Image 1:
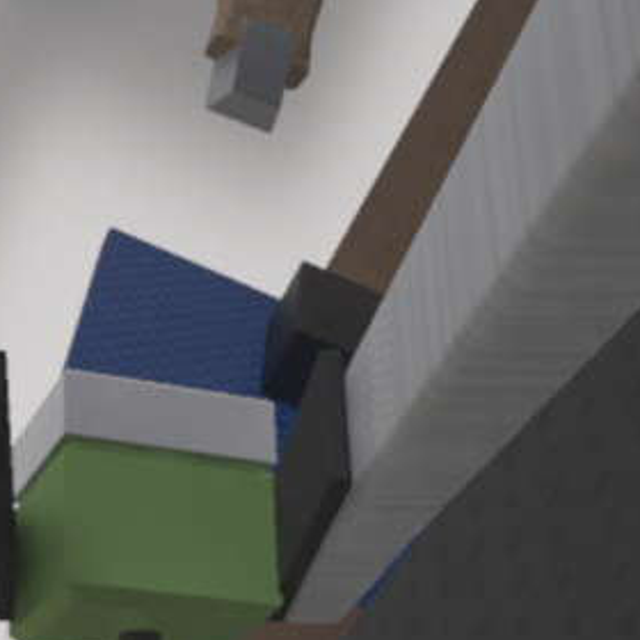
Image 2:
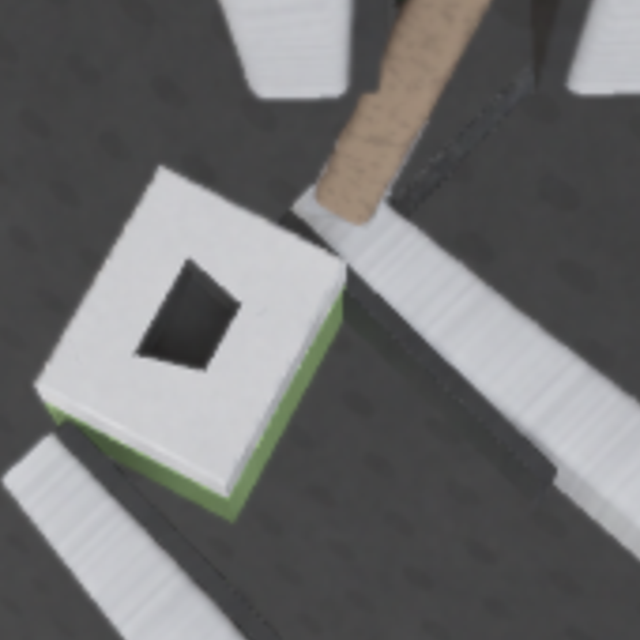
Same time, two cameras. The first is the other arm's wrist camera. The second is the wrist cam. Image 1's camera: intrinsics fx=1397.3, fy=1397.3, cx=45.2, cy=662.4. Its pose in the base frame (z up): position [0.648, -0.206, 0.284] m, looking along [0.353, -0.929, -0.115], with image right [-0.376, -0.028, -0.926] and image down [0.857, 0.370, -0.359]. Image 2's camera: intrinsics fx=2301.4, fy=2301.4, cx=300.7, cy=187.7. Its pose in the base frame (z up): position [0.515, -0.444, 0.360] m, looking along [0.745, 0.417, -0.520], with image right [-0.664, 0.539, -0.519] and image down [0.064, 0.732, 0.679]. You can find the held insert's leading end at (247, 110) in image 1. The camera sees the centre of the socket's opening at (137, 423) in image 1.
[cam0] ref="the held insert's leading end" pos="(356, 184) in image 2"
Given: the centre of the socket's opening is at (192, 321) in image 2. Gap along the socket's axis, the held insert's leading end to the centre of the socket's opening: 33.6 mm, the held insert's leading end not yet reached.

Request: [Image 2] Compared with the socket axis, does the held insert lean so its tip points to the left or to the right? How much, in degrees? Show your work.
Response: Tip at (356, 184)
20 mm back along its center line: (413, 71)
If it were straight, that would be at (361, 98)
The difference has a component of 52.6 px to the right
At about 14.92 px/mm, that's 52.6 / 14.92 = 3.5 mm
Its rear end leans asin(3.5 / 20) = 10° that way, so its tip points to the left
So: Left, 10 degrees

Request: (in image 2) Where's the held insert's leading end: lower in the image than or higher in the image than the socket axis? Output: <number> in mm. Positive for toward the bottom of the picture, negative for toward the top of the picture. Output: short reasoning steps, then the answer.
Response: Tip at (356, 184), socket at (192, 321)
Gap along the axis ≈ 33.6 mm
Pushed straight in, it lands at (349, 292)
Its miss has a component of 29.0 px toward the top of the picture
Scale that way ≈ 10.94 px/mm
Offset = 29.0 / 10.94 = 2.7 mm
So: -2.7

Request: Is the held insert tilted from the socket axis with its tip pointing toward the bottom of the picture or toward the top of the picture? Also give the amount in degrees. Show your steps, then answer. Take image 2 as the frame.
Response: Tip at (356, 184)
20 mm back along its center line: (413, 71)
If it were straight, that would be at (361, 98)
The difference has a component of 29.5 px toward the top of the picture
At about 14.11 px/mm, that's 29.5 / 14.11 = 2.1 mm
Its rear end leans asin(2.1 / 20) = 6° that way, so its tip points toward the bottom of the picture
So: Down, 6 degrees
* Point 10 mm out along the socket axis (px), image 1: (136, 339)
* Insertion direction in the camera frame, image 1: [-0.01, 0.96, -0.27]
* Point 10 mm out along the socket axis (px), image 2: (186, 294)
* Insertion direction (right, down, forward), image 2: [0.00, 0.28, 0.96]
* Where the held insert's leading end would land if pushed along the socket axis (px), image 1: (257, 390)
